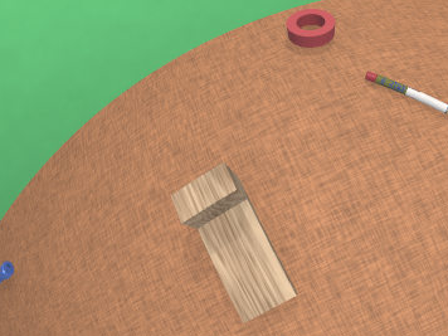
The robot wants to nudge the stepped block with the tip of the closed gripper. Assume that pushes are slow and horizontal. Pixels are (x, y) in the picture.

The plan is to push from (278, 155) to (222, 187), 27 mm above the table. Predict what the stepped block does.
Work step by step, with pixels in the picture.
In the picture, it goes mostly left.
The center of mass is at (229, 231). Projected to the push's height, it's at (225, 229).
The push's line passes above the center of mass.
Pushing left, above the center of mass, turns it counterclockwise.
Answer: It slides, and turns counterclockwise by about 20° (seen from above).
